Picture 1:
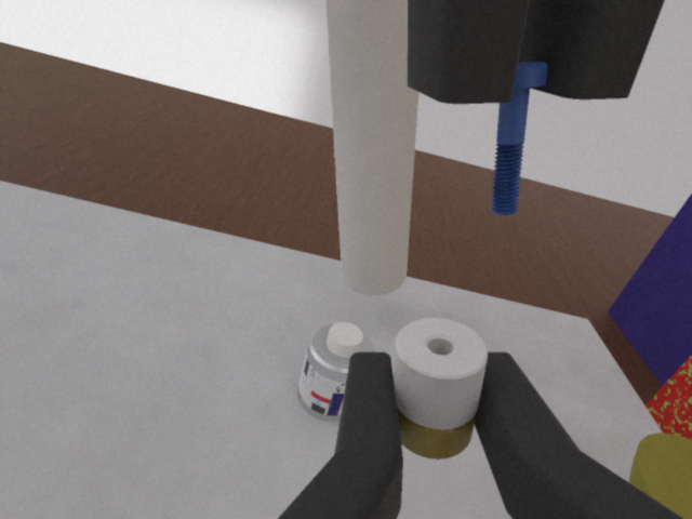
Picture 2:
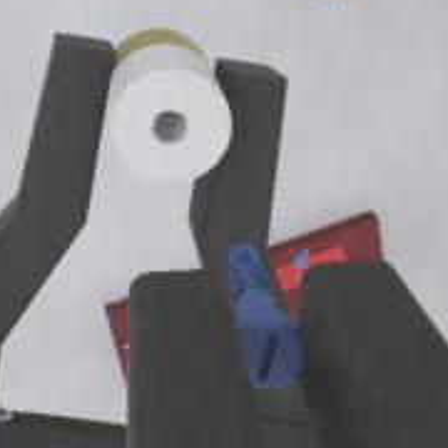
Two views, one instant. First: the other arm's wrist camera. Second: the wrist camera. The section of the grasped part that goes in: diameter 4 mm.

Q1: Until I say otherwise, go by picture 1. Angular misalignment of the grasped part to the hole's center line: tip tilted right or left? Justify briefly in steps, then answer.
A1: Tip at (503, 211)
20 mm back along its center line: (516, 72)
If it were straight, that would be at (528, 72)
The difference has a component of 12.1 px left
At about 7.86 px/mm, that's 12.1 / 7.86 = 1.5 mm
Its back end leans asin(1.5 / 20) = 4° that way, so its tip points right
Answer: right
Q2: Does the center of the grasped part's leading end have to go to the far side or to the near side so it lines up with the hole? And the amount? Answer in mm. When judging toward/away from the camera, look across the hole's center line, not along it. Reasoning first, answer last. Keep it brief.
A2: Picture 1: tip at (503, 211), hole at (440, 344)
Picture 2: tip at (243, 258), hole at (170, 128)
Let g be the gap along the axis, d the offset away from picture 1's camera, and s the offset to the right in picture 1
s ≈ 7.2 mm
In picture 1 it looks 21.9 mm out along the axis: 0.77 g + 0.64 d - 0.03 s = 21.9
In picture 2 it looks 17.0 mm out along the axis: 0.38 g - 0.68 d + 0.63 s = 17.0
Solving: g = 30.0 mm, d = -1.6 mm
Answer: far side, 1.6 mm
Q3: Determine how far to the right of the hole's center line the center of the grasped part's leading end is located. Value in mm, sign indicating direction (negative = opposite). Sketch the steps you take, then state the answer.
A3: Tip at (503, 211), hole at (440, 344)
Gap along the axis ≈ 30.0 mm
Pushed straight in, it lands at (477, 357)
Its miss has a component of 38.3 px right
Scale that way ≈ 5.29 px/mm
Offset = 38.3 / 5.29 = 7.2 mm
Answer: 7.2
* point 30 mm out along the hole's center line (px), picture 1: (457, 202)
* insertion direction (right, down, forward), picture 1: [0.00, 0.88, 0.48]
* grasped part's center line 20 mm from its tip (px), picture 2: (266, 352)
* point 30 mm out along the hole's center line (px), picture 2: (196, 222)
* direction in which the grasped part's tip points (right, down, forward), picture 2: [0.05, -0.25, 0.97]
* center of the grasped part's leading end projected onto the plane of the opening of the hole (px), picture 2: (208, 158)
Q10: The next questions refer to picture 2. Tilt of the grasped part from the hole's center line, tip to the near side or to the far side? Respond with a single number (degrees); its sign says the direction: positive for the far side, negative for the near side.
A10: 3
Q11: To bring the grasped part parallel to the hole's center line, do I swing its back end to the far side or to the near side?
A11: far side
